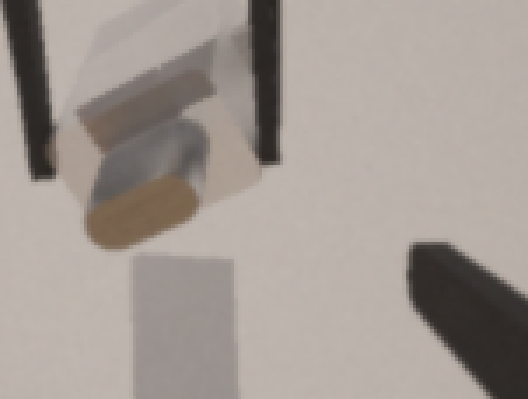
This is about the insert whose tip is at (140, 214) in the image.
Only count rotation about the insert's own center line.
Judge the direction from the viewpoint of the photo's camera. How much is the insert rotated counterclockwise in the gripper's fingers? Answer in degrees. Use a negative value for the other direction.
23
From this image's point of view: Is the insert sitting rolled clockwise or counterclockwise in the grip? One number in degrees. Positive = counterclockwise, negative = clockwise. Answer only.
23
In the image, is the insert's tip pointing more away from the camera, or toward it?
toward
